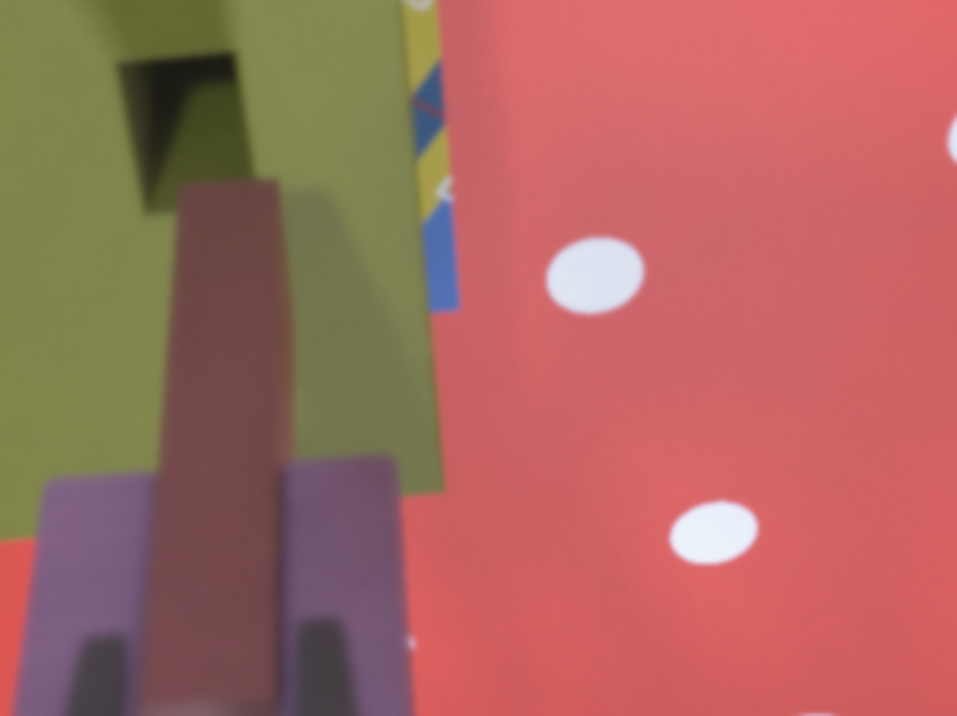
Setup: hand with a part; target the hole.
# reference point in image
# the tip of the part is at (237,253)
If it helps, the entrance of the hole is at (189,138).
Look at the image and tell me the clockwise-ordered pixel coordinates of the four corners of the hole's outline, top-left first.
(116,65), (234,53), (257,206), (146,217)

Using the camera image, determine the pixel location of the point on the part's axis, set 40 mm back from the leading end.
(224,649)

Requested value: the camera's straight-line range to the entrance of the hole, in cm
16.8 cm

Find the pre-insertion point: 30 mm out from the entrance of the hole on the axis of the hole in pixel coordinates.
(185,391)

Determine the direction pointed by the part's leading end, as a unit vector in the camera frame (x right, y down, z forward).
[-0.08, -0.58, 0.81]

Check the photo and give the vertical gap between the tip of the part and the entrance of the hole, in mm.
14 mm

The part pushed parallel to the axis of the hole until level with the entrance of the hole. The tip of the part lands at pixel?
(236,143)

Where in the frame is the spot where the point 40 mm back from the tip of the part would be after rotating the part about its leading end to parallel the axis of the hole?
(243,669)

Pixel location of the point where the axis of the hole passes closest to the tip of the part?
(187,248)

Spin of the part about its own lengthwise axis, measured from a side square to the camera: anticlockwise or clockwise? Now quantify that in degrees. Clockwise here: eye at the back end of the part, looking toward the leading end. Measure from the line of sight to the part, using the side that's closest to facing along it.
Anticlockwise, 7 deg

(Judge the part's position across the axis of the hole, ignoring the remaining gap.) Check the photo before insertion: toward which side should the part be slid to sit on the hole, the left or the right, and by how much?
The left, 4 mm

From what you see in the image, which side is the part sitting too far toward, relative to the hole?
The right

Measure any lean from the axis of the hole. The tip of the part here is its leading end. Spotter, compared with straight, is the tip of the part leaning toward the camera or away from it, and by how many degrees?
Away from the camera, 3°

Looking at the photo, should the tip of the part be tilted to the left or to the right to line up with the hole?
To the left.

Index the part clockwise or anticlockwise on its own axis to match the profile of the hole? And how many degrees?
Anticlockwise, 1 deg
